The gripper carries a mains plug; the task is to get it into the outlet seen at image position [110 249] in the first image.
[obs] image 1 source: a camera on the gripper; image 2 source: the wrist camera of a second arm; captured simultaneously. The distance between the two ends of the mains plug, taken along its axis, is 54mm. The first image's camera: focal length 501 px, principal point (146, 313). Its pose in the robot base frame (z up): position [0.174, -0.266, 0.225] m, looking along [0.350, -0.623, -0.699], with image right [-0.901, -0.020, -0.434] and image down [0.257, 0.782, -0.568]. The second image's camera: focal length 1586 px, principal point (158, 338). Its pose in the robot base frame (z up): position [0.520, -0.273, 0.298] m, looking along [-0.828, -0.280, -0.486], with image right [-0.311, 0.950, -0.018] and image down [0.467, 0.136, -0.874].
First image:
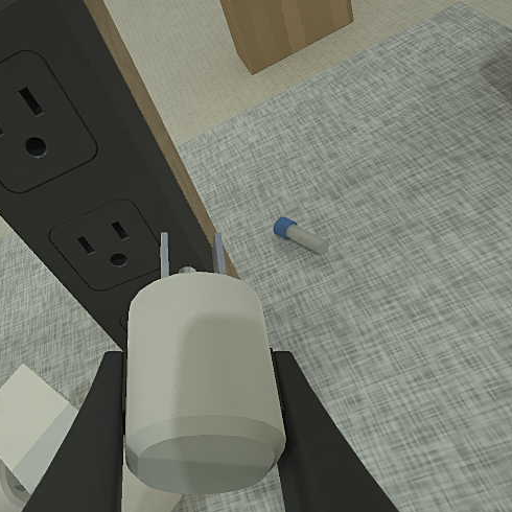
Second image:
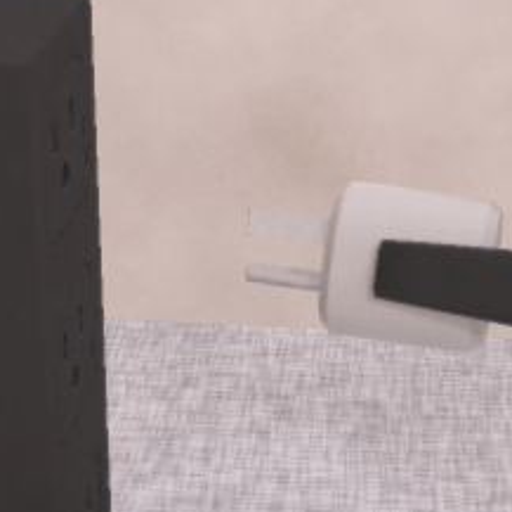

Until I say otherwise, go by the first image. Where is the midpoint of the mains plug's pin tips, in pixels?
(188, 255)

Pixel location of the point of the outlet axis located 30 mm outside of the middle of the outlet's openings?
(112, 317)

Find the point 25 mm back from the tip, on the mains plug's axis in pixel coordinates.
(194, 337)

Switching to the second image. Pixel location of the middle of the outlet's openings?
(75, 353)

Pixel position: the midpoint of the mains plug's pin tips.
(250, 245)

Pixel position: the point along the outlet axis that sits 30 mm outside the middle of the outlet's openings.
(209, 366)

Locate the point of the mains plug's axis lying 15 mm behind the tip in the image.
(315, 254)

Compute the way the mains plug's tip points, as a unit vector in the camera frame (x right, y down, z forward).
[-0.95, -0.15, 0.26]

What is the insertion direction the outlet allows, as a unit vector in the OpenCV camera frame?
[-0.98, -0.09, 0.20]

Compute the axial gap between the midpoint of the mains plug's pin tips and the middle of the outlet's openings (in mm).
34

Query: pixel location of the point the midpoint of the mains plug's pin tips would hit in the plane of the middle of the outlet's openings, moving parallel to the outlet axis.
(106, 233)

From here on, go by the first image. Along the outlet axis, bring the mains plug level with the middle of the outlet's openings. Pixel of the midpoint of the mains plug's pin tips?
(174, 178)

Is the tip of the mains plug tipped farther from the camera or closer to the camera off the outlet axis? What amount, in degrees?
3 degrees closer

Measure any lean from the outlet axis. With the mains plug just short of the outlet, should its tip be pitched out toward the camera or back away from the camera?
Back away from the camera

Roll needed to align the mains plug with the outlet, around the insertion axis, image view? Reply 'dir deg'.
ccw 26

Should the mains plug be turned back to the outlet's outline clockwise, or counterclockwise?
counterclockwise

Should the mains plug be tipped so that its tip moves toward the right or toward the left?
Its tip should move toward the left.

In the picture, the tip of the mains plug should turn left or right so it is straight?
left

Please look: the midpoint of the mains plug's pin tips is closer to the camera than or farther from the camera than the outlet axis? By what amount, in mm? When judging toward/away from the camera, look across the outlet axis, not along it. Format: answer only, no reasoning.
25 mm closer

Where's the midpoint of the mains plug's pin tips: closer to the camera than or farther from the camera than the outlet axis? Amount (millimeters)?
25 mm closer

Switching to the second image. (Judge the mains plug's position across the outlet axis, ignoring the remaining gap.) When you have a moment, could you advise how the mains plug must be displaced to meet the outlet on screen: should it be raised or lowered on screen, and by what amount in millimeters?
Lowered, 27 mm

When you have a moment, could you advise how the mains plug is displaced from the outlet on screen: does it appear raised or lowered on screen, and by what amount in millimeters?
Raised, 27 mm

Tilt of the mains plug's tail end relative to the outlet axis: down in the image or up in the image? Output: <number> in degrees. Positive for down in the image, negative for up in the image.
3

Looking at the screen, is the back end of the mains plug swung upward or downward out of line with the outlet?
downward
